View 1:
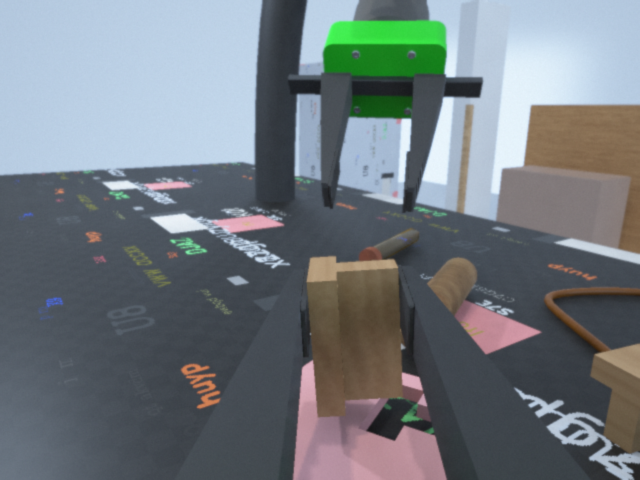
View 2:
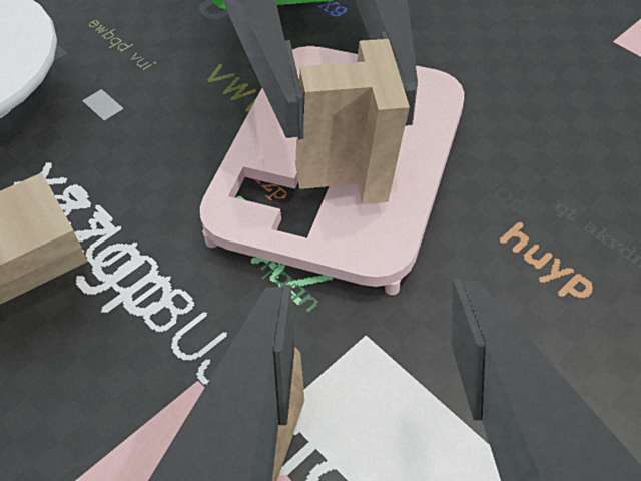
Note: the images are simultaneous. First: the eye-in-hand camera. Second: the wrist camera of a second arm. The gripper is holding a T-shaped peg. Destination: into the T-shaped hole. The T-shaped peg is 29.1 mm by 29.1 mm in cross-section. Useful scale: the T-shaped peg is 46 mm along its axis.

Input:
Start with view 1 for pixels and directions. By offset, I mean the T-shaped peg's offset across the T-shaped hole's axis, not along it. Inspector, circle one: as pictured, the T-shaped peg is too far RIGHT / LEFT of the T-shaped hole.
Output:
Left
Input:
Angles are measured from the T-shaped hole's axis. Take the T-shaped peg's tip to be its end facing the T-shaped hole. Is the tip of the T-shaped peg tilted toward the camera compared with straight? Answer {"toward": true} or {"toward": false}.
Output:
{"toward": true}
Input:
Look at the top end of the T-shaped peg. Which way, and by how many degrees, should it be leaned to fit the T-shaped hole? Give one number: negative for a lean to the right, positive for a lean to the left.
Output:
-5°
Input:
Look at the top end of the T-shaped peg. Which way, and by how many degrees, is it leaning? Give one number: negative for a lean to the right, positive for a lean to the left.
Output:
+5°
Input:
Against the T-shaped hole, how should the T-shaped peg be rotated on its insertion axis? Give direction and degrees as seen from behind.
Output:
Clockwise 28°
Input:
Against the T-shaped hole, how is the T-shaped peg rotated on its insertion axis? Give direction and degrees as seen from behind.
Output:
Anticlockwise 28°
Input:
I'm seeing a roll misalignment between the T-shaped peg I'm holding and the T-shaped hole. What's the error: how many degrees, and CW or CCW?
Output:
28° CCW
